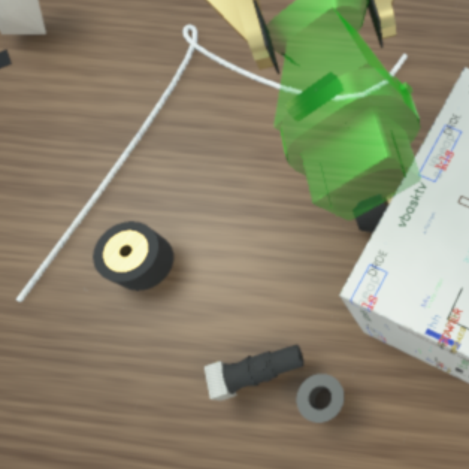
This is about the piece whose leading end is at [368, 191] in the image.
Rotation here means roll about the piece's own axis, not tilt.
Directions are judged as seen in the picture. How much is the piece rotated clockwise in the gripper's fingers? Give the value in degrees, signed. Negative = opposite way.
-27
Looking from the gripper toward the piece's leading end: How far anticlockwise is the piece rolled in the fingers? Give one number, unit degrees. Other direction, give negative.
-27
